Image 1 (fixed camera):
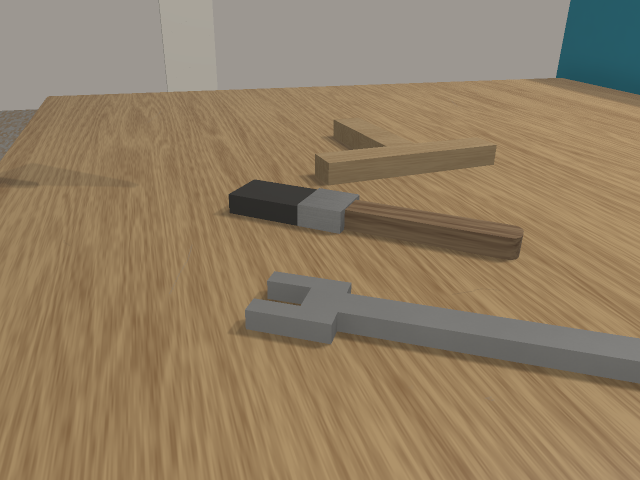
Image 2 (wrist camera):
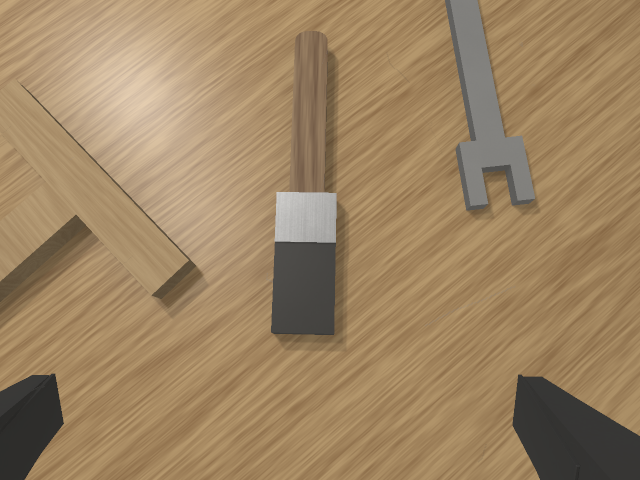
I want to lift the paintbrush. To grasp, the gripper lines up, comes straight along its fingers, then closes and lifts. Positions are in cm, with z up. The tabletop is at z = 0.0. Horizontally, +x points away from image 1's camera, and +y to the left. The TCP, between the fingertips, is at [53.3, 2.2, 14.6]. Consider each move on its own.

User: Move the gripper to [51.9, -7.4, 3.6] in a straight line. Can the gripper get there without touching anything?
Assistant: Yes

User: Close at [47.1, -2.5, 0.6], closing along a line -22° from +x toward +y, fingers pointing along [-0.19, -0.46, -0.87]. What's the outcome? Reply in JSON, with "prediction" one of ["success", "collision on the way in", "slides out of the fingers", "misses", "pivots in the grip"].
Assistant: {"prediction": "collision on the way in"}

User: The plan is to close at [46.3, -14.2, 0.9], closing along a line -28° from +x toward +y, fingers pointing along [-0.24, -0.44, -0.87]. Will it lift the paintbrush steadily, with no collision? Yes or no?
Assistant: Yes

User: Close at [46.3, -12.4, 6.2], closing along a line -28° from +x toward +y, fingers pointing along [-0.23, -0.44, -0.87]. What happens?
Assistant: The fingers miss it, and close on air.

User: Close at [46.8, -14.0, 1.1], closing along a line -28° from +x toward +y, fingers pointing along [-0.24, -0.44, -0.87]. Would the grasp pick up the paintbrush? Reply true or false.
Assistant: true

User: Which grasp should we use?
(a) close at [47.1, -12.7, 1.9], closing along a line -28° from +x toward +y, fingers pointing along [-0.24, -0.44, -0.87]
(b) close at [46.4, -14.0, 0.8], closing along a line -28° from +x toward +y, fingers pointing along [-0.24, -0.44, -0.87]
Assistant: (b)
